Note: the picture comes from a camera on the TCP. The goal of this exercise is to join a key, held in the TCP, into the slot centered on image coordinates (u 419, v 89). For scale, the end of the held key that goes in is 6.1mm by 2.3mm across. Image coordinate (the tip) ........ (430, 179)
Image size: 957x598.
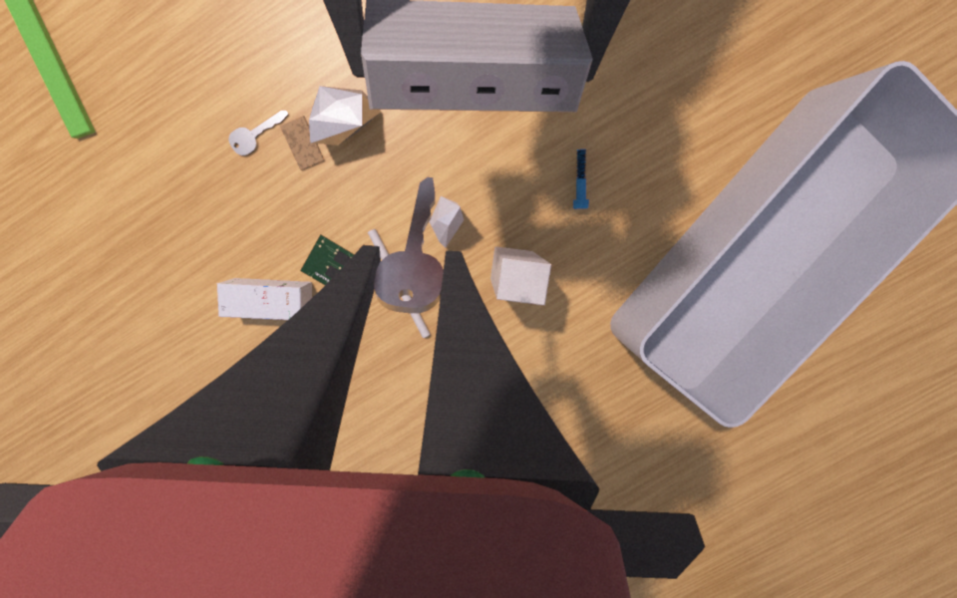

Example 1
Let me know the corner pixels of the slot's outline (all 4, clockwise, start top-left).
(410, 85), (429, 85), (429, 92), (410, 92)
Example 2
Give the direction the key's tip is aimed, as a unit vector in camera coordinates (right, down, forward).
[0.09, -0.84, 0.53]
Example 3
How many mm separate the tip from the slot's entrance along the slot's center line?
27.9 mm
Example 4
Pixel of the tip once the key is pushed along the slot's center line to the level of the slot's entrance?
(428, 123)
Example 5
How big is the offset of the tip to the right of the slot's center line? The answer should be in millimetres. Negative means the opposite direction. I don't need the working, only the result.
+2.7
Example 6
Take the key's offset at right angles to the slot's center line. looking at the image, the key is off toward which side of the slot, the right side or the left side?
the right side
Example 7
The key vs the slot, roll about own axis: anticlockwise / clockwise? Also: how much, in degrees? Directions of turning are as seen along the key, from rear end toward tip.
0°
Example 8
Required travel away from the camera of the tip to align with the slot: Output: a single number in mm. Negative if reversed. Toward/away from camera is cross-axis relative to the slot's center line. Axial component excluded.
-13.8
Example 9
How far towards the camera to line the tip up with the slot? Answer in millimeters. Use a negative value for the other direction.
+13.8
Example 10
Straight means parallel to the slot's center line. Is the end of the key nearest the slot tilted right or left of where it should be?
right
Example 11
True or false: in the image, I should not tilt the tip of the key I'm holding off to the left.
False
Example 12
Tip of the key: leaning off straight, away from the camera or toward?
Away
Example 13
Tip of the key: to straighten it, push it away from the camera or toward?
Toward
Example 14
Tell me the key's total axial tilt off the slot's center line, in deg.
10°
